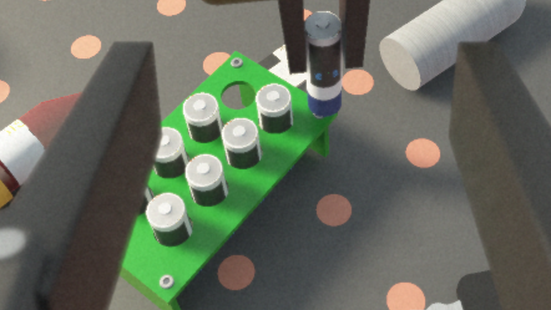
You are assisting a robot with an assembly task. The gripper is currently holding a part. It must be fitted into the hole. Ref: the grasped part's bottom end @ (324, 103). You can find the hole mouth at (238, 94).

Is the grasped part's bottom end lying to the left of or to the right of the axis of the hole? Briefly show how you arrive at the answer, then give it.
Lower end at (324, 103), hole at (238, 94)
Gap along the axis ≈ 7.6 mm
Pushed straight in, it lands at (325, 113)
Its miss has a component of 84.3 px right
Scale that way ≈ 2.31 px/mm
Offset = 84.3 / 2.31 = 36.5 mm
So: Right
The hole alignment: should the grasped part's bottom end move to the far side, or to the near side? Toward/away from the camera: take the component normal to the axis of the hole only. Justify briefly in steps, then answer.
Lower end at (324, 103), hole at (238, 94)
Gap along the axis ≈ 7.6 mm
Pushed straight in, it lands at (325, 113)
Its miss has a component of 27.7 px to the near side
Scale that way ≈ 1.89 px/mm
Offset = 27.7 / 1.89 = 14.7 mm
So: Far side
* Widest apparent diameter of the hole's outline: 36 px
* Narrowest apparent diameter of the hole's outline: 28 px
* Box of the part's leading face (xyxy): [307, 89, 341, 117]
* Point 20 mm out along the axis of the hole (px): (233, 66)
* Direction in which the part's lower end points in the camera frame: [0.04, 0.59, 0.80]
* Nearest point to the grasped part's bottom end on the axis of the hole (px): (236, 84)
